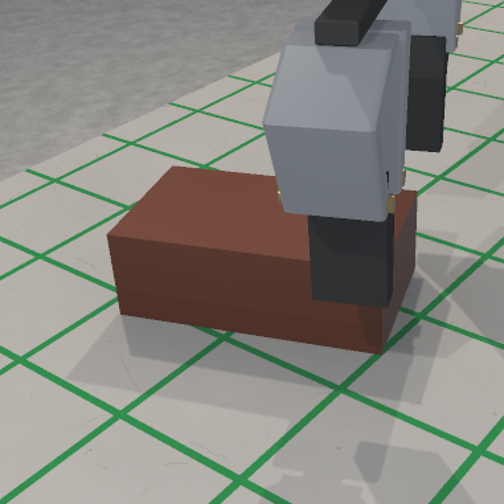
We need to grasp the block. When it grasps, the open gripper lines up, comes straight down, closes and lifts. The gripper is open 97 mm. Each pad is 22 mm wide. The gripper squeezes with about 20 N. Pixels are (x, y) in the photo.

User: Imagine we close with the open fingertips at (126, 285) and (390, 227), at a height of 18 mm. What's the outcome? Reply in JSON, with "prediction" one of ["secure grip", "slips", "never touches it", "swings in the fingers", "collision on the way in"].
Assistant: {"prediction": "collision on the way in"}
